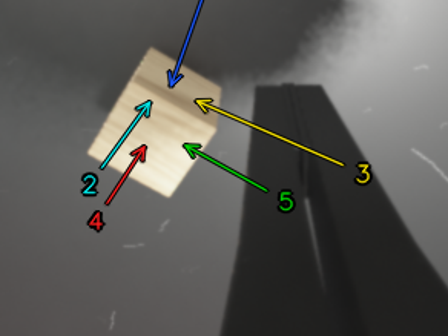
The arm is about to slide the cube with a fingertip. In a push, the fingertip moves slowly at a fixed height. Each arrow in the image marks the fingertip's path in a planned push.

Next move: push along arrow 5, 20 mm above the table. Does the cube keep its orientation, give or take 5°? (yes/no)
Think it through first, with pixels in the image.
The push goes from (266, 190) to (185, 145).
In the image, it goes mostly left.
The center of mass is at (159, 118). Projected to the push's height, it's at (156, 127).
The push's line passes through the center of mass.
Pushing left, through the center of mass, slides it with almost no turn.
Answer: yes
